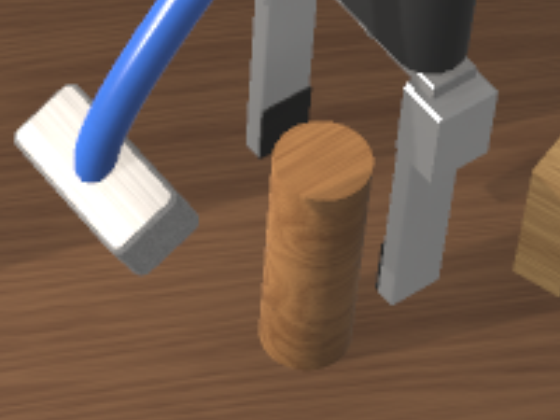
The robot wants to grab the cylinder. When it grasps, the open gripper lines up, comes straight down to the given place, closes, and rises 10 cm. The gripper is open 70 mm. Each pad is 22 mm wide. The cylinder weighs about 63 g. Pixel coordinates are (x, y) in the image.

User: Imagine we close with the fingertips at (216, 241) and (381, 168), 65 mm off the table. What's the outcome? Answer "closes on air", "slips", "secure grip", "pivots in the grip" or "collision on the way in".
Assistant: secure grip
